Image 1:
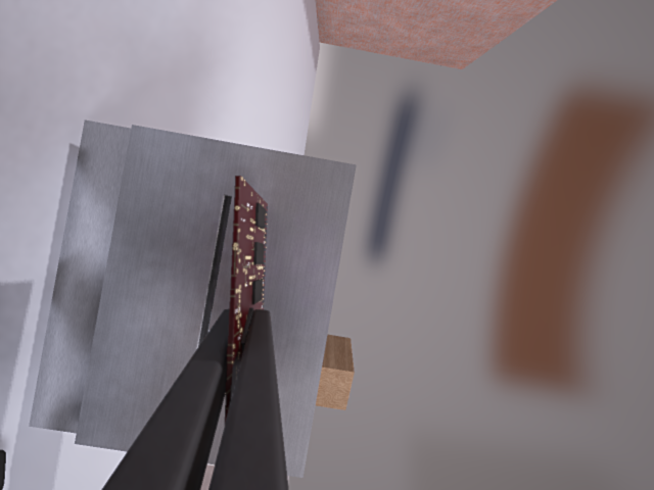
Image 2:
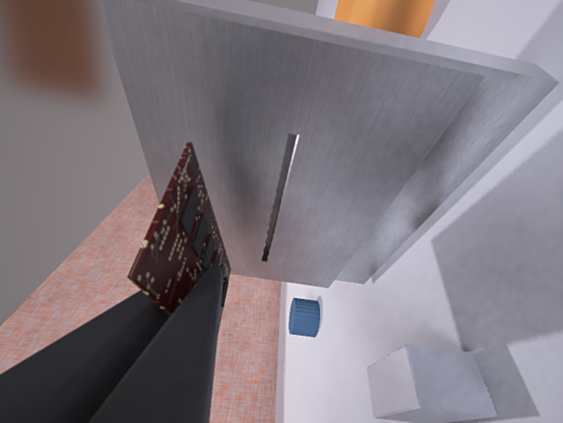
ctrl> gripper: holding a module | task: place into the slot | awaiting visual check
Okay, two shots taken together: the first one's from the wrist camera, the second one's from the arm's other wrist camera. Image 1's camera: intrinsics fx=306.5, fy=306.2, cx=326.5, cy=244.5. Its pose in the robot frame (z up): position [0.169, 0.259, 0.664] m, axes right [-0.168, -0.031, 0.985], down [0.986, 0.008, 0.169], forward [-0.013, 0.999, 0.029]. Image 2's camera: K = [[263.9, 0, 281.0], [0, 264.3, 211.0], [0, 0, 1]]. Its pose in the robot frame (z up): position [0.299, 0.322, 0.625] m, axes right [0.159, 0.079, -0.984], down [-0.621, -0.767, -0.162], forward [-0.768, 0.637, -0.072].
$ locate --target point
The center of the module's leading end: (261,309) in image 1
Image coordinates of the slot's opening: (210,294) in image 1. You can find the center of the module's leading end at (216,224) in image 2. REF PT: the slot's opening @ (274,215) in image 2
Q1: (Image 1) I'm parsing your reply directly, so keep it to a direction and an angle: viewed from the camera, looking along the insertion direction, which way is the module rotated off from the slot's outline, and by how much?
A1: counterclockwise 8°
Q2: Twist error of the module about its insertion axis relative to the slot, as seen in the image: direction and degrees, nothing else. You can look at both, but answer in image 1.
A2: counterclockwise 8°
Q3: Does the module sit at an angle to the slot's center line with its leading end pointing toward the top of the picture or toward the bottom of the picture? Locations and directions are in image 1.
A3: Down
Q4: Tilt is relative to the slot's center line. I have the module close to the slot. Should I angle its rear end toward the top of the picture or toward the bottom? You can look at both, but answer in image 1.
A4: Bottom
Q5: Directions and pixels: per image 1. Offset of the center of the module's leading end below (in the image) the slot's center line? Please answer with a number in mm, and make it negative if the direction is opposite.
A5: 4.8
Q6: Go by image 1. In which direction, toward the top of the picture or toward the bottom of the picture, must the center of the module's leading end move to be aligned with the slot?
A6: Up
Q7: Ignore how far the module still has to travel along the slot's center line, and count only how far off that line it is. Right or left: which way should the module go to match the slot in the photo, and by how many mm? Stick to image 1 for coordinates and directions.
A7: Left, 25.5 mm
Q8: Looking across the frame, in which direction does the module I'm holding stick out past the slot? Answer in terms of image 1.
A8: To the right.
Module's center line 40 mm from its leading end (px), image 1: (235,331)
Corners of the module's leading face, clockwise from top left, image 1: (263,209), (267,209), (259,413), (255,413)
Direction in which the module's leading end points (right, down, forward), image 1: [-0.02, 0.05, 1.00]
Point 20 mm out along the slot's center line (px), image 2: (270,251)
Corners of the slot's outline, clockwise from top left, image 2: (288,136), (296,138), (266,261), (261,260)
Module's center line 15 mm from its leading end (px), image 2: (208,254)
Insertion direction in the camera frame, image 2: [0.08, -0.77, 0.64]
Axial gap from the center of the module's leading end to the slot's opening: 10.7 mm
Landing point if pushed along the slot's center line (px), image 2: (221,206)
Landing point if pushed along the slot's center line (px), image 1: (266,305)
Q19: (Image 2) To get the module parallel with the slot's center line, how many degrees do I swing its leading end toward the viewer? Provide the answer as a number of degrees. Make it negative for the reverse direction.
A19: -2
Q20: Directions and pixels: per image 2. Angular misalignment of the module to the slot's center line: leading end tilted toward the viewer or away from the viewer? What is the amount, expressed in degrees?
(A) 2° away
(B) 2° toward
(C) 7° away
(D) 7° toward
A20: B
